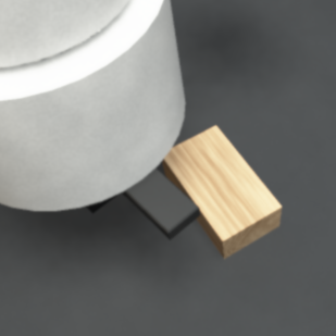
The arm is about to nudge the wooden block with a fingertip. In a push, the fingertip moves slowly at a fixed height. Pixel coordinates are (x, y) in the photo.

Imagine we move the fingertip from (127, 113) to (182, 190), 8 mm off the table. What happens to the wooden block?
It slides, and turns counterclockwise by about 15° (seen from above).
